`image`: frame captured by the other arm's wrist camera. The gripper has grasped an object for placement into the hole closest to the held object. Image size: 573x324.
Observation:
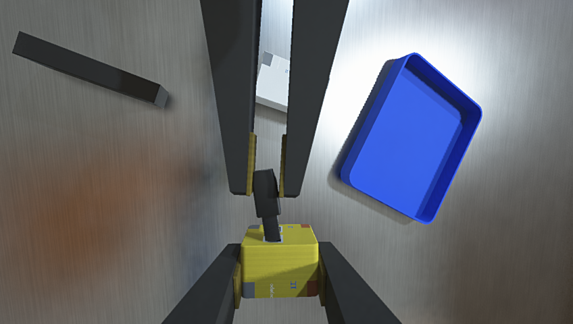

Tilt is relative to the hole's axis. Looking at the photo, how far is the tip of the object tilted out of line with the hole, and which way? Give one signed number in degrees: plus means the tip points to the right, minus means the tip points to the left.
8°
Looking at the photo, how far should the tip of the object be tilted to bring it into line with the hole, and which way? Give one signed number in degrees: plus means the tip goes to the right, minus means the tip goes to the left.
-8°
